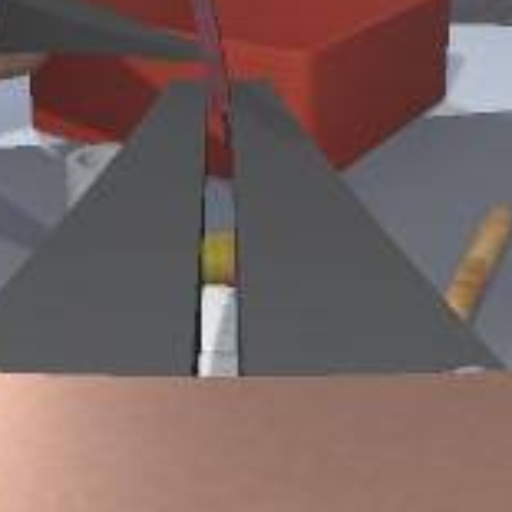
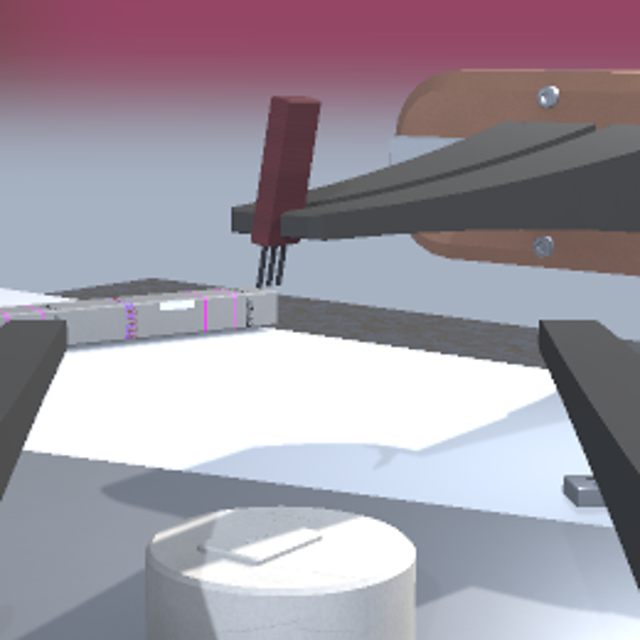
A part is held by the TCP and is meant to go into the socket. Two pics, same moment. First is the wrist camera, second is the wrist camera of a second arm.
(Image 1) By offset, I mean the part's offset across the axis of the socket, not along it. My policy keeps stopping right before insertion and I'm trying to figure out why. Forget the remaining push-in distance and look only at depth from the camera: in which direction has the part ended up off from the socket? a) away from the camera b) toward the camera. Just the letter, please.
b

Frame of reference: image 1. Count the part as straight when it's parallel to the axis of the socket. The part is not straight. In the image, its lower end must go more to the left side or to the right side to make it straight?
left

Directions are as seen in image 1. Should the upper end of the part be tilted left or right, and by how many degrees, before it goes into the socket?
Right, 10 degrees

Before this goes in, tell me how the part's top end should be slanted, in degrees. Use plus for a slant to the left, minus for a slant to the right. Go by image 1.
-10°
